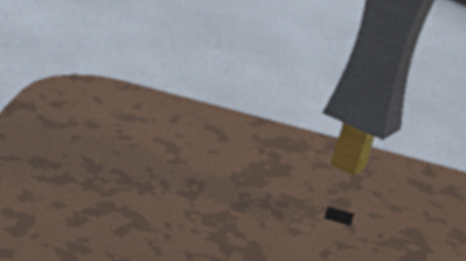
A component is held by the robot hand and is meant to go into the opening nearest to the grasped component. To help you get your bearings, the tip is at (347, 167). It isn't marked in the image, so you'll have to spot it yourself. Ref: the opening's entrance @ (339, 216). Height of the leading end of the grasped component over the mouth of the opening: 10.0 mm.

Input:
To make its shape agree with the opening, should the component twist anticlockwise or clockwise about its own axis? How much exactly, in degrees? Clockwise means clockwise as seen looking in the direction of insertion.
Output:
Unclear from this view: probably between 10.0° anticlockwise and 40.0° anticlockwise. A closer look or another angle would help.
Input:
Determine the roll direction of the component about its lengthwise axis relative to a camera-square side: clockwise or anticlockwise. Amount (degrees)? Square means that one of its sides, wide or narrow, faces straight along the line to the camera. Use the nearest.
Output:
Hard to tell from this view: somewhere between 42.0° clockwise and 11.0° clockwise. I'd look again from closer, or from another side.
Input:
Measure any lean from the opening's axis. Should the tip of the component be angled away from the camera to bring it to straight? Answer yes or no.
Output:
yes
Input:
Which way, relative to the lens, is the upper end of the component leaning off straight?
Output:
Away from the lens
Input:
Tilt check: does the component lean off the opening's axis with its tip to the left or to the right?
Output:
Left
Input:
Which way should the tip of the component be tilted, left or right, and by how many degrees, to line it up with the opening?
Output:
Right, 3.8 degrees
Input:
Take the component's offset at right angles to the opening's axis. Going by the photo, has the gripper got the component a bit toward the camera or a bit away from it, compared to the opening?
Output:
A bit toward the camera, 2 mm.
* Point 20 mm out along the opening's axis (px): (364, 106)
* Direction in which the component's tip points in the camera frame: [-0.23, 0.93, 0.27]
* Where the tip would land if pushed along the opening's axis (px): (334, 221)
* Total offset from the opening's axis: 2 mm
